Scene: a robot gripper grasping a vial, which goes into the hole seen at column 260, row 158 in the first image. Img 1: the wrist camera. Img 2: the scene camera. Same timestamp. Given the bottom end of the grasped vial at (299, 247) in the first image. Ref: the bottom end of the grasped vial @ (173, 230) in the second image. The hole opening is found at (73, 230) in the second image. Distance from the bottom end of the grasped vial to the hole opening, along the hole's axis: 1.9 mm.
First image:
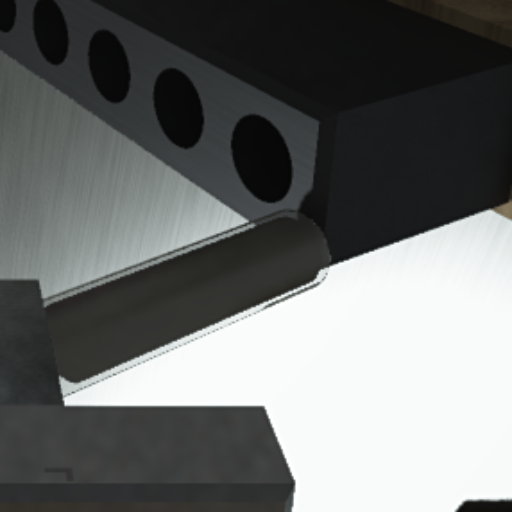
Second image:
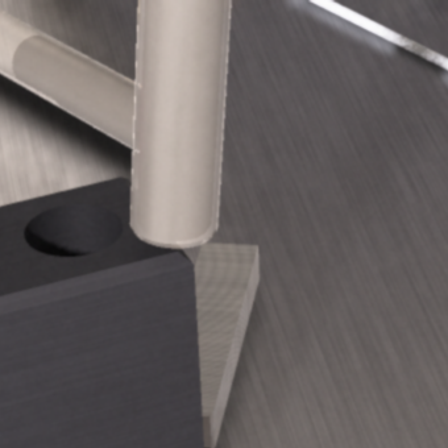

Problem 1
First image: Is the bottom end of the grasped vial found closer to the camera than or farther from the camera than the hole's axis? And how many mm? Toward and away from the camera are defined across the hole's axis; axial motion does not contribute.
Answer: closer, 4.1 mm
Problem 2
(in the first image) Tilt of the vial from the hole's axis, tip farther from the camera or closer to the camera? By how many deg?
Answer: farther, 7.7°
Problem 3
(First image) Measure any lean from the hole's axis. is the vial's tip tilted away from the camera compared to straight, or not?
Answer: yes
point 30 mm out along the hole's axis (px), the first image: (114, 201)
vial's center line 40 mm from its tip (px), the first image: (116, 322)
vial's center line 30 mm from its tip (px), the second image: (182, 46)
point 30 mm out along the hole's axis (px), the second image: (57, 57)
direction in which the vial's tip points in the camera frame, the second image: [-0.04, 0.87, 0.50]
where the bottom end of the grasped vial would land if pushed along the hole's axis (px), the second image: (174, 241)
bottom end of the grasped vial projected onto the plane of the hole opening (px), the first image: (308, 244)
